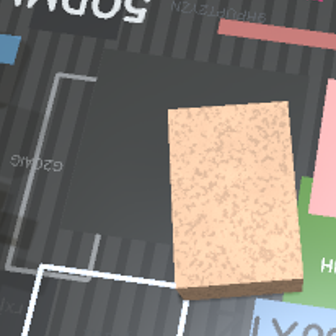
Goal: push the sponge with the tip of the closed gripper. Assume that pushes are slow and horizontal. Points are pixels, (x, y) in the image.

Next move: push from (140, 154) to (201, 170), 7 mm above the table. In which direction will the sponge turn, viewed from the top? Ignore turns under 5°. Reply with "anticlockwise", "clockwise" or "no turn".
clockwise
